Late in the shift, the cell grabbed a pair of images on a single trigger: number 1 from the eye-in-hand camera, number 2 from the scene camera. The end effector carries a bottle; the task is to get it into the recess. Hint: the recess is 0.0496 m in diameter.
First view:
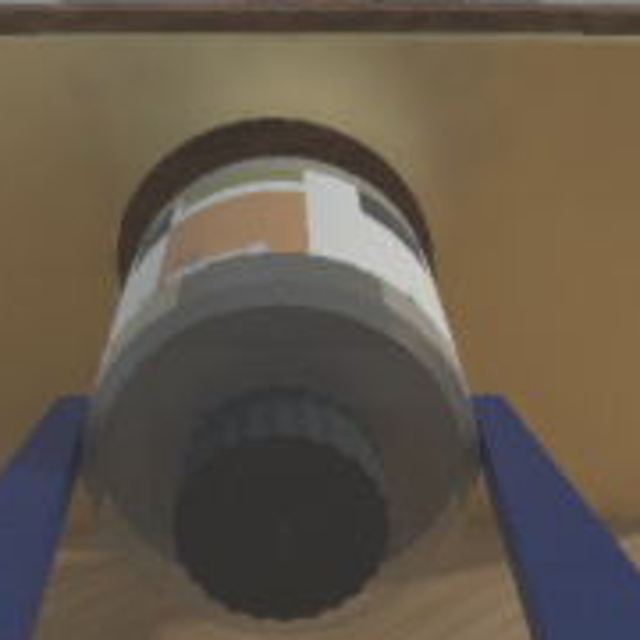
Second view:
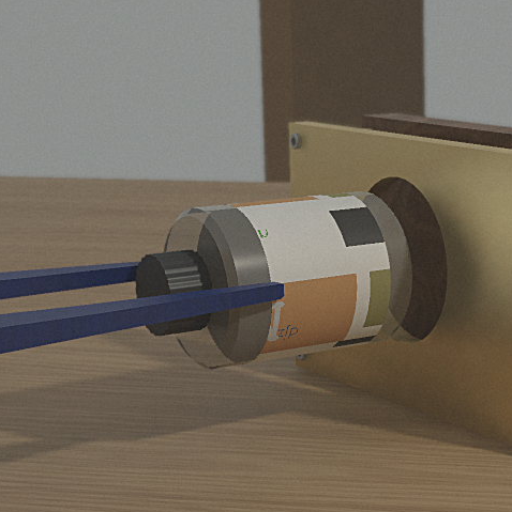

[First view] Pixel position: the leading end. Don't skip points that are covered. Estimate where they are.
(279, 299)

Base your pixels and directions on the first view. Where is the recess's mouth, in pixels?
(273, 276)

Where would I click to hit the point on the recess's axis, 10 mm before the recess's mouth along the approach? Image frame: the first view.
(273, 298)

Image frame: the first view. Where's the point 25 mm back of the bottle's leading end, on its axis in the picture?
(280, 364)

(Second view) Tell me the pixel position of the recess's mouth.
(398, 260)

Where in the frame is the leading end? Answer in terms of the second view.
(373, 266)

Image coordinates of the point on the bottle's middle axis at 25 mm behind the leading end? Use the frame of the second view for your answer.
(298, 276)

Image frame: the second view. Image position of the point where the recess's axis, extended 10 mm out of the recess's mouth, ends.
(370, 264)

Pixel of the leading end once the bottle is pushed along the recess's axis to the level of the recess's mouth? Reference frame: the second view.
(400, 262)

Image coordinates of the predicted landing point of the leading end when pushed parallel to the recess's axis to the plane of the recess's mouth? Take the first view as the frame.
(279, 278)
